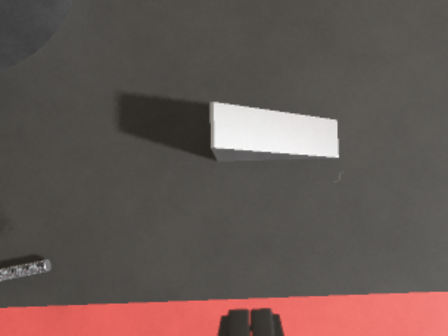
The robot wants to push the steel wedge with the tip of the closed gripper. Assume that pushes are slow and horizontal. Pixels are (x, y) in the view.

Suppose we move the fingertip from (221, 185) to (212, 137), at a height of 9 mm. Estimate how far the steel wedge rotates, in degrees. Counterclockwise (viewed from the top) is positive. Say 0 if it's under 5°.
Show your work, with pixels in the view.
In the view, it goes mostly up.
The center of mass is at (260, 136).
The push's line passes left of the center of mass.
Pushing up, left of the center of mass, turns it clockwise.
Answer: -27
